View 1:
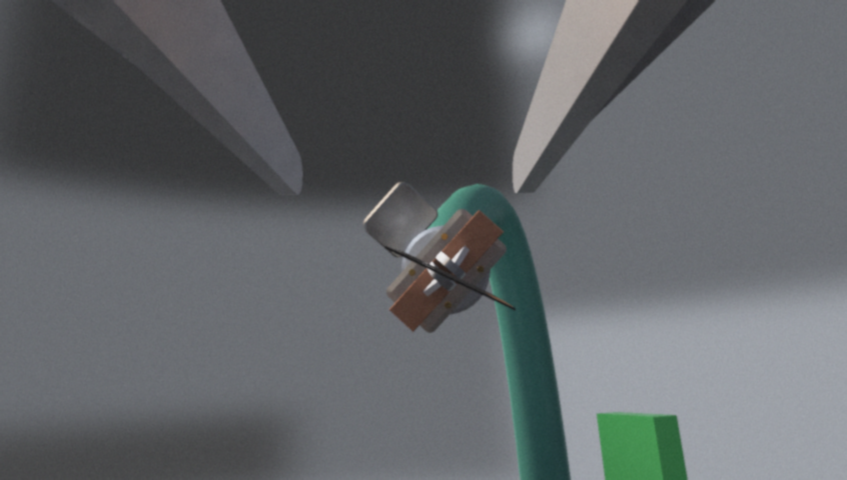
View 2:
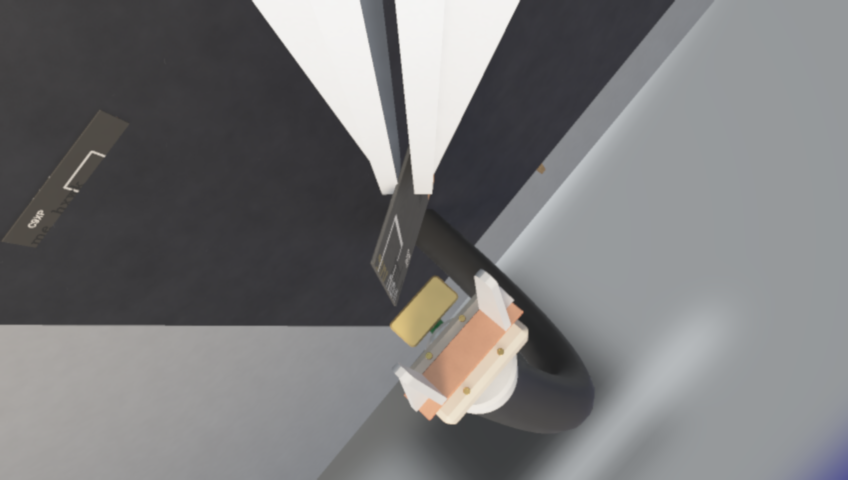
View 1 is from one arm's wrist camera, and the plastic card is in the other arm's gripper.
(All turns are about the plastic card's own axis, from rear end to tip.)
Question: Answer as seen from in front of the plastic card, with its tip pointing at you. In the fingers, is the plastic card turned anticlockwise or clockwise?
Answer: Anticlockwise
